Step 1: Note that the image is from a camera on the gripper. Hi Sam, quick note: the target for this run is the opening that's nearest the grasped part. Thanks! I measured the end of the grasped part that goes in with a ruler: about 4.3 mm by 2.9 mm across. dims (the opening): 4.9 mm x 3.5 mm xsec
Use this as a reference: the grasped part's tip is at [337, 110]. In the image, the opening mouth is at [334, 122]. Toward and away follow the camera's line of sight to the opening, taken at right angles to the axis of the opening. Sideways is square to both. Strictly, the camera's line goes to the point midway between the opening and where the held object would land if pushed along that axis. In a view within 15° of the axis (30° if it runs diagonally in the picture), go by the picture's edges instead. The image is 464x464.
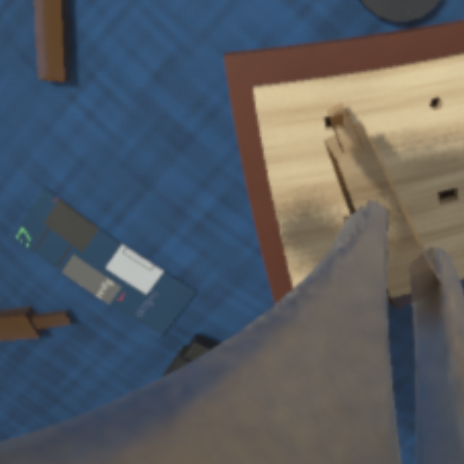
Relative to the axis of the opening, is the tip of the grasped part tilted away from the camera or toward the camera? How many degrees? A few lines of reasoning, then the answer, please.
If it were straight, the grasped part would be seen about 16° from end-on
It's seen about 31° from end-on
Its back end leans 31 - 16 = 15° away from the camera, so its tip points toward the camera
Answer: 15° toward

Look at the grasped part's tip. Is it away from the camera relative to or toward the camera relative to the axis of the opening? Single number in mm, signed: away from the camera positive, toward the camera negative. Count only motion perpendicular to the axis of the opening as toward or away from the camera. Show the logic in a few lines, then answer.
Tip at [337, 110], opening at [334, 122]
Gap along the axis ≈ 4.0 mm
Pushed straight in, it lands at [334, 107]
Its miss has a component of 12.9 px toward the camera
Scale that way ≈ 3.89 px/mm
Offset = 12.9 / 3.89 = 3.3 mm
Answer: -3.3

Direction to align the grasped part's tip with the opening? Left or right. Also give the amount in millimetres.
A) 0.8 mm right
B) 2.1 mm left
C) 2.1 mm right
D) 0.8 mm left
B

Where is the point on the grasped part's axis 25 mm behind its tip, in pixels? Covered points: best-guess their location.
[360, 169]

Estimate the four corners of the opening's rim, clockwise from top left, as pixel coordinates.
[323, 117], [343, 114], [345, 127], [325, 130]

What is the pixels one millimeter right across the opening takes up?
4.0

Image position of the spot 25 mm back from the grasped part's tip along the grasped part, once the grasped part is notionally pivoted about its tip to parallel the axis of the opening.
[357, 139]

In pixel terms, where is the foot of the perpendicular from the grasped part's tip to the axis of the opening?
[337, 126]
